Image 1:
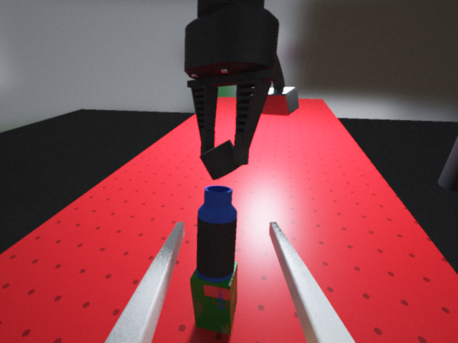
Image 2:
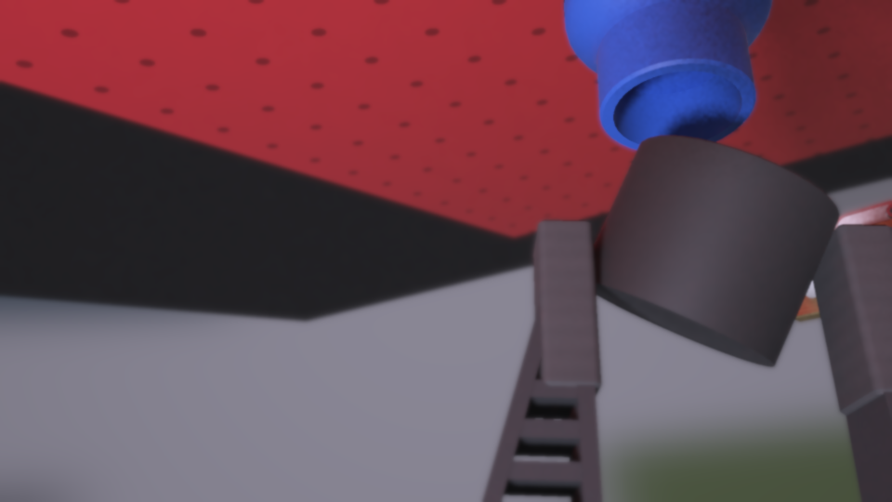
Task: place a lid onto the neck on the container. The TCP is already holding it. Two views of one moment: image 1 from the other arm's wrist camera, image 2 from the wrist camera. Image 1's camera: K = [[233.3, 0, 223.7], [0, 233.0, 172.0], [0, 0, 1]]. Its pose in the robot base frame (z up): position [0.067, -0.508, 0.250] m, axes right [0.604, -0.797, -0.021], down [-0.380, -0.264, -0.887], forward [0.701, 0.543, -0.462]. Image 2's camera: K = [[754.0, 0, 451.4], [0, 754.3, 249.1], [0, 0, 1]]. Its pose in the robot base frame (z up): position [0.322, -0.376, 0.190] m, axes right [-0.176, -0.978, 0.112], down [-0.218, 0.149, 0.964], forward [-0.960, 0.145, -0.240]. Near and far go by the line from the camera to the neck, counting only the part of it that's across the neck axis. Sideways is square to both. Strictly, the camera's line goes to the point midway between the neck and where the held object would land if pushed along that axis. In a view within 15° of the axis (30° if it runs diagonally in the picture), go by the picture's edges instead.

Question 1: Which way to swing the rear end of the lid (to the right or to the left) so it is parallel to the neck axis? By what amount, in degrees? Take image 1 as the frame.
32° right

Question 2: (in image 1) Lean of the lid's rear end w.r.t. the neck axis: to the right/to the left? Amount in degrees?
32° left

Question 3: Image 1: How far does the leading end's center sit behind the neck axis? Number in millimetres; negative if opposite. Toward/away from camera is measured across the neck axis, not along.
-1

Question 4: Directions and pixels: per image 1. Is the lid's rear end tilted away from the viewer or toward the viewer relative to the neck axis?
Away

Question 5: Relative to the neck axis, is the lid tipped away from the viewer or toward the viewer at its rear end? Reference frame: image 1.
Away
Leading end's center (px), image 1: (227,171)
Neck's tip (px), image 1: (218,188)
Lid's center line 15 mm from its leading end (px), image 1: (219,156)
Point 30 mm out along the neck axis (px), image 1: (219,154)
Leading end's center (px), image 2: (734,181)
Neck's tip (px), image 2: (676,112)
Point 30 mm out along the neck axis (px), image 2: (694,278)
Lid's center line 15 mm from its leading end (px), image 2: (694,273)
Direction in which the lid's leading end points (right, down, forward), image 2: [0.42, -0.90, 0.06]
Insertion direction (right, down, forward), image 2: [0.05, -0.89, 0.46]
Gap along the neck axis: 16 mm
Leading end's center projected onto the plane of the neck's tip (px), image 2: (722,95)
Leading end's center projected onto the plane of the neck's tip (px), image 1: (226,189)
